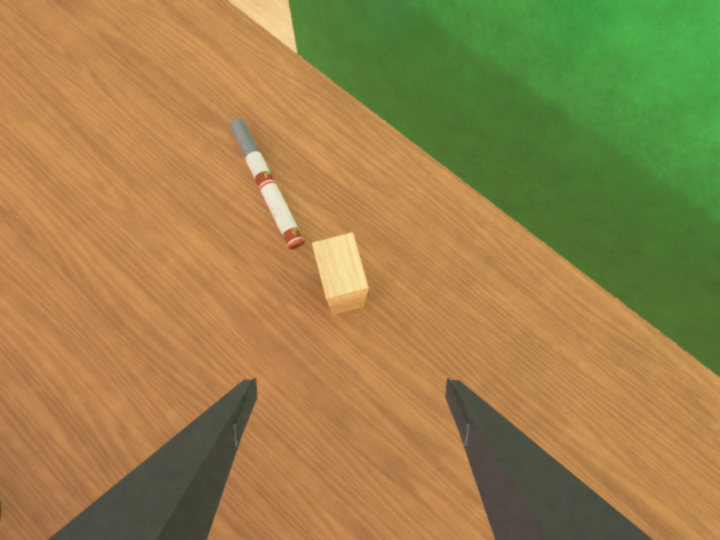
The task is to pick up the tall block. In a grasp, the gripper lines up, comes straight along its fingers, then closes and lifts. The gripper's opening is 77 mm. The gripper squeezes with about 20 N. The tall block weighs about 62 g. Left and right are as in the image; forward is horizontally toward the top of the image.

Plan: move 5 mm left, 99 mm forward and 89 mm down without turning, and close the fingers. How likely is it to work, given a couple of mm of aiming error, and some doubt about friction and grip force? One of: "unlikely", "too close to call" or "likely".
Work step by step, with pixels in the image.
Open fingertips: (291, 232) and (399, 233)
Their height above the table: 80 mm
Way in: clear.
The fingers overlap it by 12 mm from their tips.
Width at the pads: 30 mm
Once gripped, the pads press on it about 10° from head-on.
Weight: about 62 g
Center of mass: (341, 279)
The pads can hold that.
Answer: likely

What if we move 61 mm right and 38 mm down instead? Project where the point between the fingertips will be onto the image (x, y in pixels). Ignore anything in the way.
(470, 381)

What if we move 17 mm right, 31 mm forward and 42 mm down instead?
(383, 321)
